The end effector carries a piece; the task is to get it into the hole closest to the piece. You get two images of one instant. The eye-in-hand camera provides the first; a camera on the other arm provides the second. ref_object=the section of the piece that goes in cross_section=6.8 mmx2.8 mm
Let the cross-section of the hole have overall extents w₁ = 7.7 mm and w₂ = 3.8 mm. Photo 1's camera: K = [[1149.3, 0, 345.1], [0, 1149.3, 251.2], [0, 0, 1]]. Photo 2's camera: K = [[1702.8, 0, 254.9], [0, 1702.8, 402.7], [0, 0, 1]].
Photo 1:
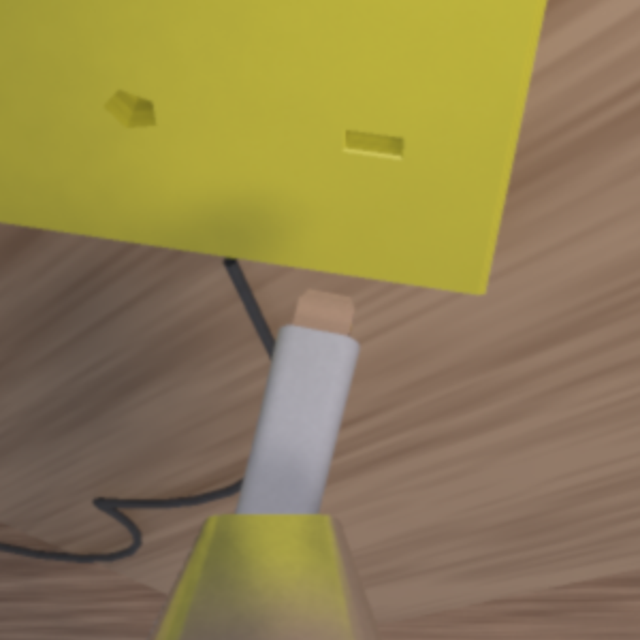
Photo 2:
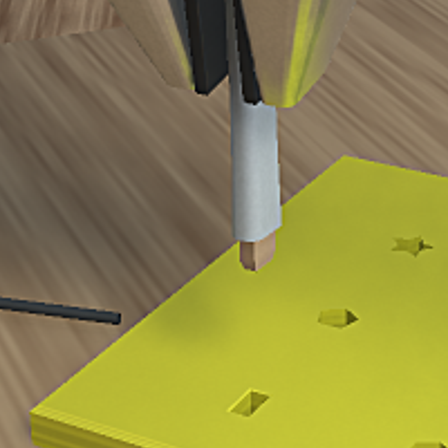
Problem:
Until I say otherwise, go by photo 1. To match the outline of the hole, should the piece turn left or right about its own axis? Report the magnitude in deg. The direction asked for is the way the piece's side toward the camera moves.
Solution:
2° left
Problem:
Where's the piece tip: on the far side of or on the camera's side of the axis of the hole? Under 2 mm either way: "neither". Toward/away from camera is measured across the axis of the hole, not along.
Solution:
neither
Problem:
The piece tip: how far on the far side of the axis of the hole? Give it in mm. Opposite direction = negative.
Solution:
-0.9
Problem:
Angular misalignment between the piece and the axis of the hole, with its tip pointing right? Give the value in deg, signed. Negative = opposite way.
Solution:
1
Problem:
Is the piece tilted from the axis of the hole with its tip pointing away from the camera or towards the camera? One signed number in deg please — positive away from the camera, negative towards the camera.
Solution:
-3
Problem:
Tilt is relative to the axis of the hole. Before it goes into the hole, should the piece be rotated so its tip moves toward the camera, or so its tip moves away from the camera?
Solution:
It should be rotated so its tip moves away from the camera.
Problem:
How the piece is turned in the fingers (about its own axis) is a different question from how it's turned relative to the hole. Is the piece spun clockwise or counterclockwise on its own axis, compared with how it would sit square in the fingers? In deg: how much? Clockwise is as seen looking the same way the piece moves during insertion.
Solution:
3° clockwise
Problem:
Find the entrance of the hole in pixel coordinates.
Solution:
[373, 144]
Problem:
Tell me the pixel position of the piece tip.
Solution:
[329, 297]
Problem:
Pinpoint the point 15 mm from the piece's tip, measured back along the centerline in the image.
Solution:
[302, 407]
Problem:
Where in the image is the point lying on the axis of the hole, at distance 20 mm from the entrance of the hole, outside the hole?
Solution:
[348, 263]
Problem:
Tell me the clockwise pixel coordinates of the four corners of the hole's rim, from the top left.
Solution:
[345, 131], [402, 139], [400, 158], [344, 150]
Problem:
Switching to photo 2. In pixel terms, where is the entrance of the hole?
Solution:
[249, 402]
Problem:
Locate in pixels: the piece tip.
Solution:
[258, 264]
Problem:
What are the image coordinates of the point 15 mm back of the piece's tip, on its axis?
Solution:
[255, 178]
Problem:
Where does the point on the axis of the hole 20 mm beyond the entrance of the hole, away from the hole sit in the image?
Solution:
[249, 299]
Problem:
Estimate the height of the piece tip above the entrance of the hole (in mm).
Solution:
26.2
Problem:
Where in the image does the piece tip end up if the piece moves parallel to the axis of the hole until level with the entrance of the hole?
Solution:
[258, 400]
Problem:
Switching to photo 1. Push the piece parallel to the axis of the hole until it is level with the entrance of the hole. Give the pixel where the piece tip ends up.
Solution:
[364, 138]
